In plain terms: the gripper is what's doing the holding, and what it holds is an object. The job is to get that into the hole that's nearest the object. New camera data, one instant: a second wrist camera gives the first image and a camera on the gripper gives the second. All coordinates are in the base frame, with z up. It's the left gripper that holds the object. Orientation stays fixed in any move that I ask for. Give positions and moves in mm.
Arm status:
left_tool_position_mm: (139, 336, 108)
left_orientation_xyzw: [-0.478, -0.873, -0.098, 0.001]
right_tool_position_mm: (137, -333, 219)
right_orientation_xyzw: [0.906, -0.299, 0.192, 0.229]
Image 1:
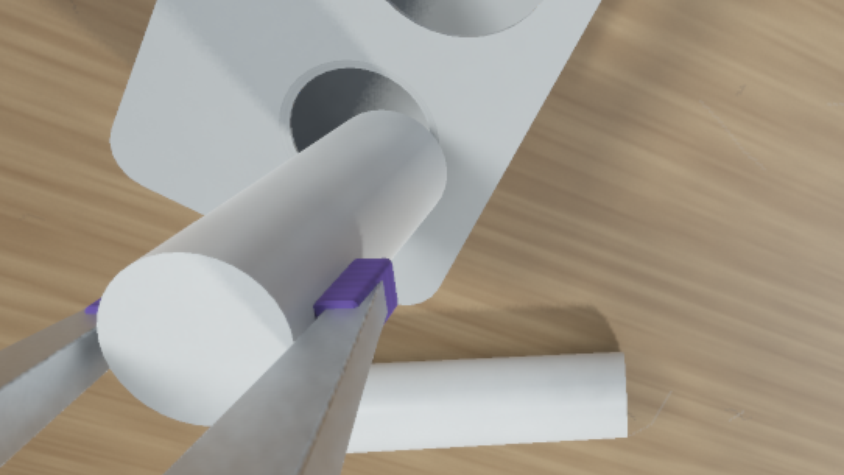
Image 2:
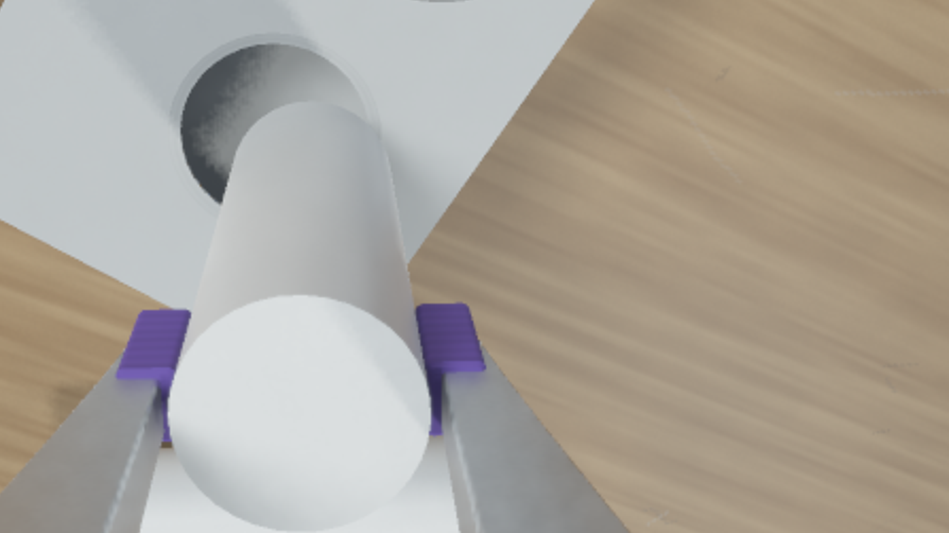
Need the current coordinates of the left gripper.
(139, 336, 108)
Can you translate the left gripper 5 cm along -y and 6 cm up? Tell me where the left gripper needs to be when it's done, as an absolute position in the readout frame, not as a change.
(139, 286, 168)
